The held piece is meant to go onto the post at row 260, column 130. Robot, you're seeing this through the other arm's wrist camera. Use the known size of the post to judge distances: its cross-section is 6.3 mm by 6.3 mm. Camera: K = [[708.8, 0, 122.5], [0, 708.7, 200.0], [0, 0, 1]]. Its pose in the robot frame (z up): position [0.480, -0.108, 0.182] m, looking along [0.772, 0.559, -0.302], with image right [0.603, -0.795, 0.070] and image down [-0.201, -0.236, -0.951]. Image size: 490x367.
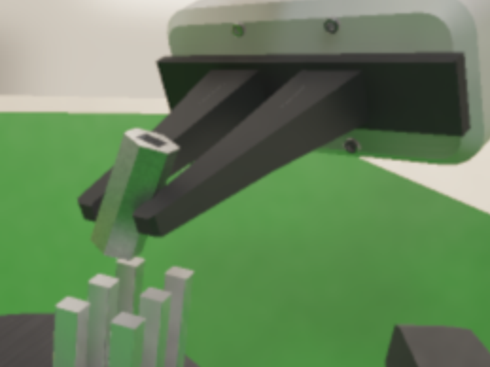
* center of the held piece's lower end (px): (115, 247)
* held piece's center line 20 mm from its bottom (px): (138, 180)
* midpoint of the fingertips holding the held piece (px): (114, 219)
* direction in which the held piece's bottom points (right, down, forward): [-0.29, 0.87, 0.39]
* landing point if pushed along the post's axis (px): (113, 277)
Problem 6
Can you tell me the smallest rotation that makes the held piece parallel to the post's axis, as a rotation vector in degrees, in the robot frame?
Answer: [-14, -3, 0]
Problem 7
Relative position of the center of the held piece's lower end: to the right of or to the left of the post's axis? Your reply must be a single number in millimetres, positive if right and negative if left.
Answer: -4
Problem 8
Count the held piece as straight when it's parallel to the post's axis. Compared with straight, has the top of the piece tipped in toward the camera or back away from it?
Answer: It has tipped 6 degrees in toward the camera.
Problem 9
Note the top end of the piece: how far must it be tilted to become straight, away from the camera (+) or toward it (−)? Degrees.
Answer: 6°
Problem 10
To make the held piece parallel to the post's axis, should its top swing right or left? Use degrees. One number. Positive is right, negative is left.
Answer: -13
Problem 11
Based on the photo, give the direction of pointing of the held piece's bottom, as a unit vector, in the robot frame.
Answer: [-0.05, 0.24, -0.97]
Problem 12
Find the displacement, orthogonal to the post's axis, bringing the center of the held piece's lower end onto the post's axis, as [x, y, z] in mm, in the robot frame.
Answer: [12.8, 3.8, 0.0]
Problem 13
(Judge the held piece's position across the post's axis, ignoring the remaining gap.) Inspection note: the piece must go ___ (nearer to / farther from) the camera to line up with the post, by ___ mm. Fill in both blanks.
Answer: Farther from, 13 mm
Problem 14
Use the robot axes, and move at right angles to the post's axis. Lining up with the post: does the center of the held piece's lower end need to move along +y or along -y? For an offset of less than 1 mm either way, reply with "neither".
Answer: +y
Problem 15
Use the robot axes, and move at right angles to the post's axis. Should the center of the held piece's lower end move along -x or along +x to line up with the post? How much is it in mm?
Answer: 13 mm +x
